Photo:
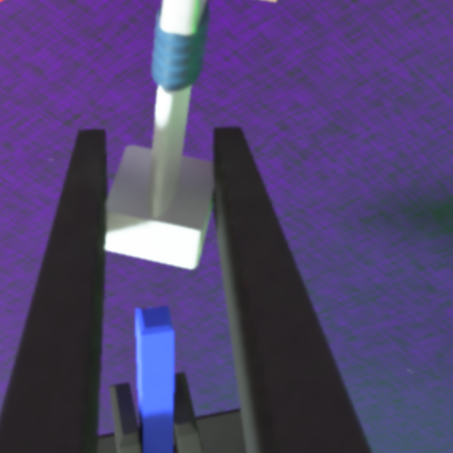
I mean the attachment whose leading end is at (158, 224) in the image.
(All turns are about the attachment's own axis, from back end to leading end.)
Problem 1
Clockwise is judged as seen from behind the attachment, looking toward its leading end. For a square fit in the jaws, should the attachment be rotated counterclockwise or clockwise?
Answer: Counterclockwise
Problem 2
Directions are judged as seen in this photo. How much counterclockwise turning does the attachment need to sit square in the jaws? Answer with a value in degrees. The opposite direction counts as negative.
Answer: 14
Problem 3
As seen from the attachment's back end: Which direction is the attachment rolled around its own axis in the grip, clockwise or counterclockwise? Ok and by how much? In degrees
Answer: Clockwise, 14°
